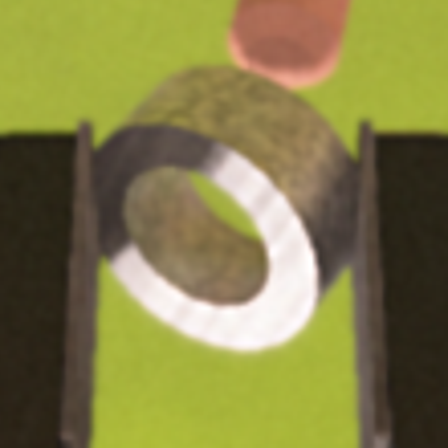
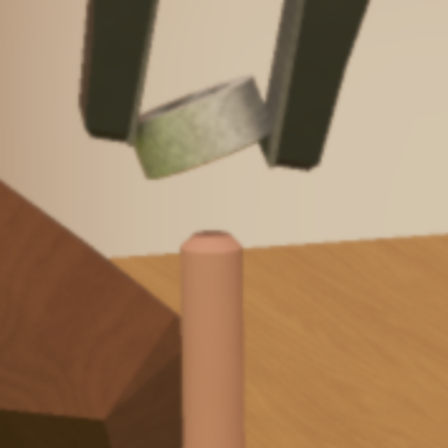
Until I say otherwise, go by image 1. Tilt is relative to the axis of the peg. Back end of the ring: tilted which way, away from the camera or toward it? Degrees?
Toward the camera, 4.0°
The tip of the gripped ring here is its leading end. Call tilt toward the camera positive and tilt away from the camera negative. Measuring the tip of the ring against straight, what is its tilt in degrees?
-4.0°
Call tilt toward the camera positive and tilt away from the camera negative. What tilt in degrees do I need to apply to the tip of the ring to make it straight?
+4.0°
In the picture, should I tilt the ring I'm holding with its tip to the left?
Yes
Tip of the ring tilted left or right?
Right
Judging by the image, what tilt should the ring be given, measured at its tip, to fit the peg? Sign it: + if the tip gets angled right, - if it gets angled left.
-20.9°
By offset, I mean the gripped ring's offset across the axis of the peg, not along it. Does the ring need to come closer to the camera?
Yes.
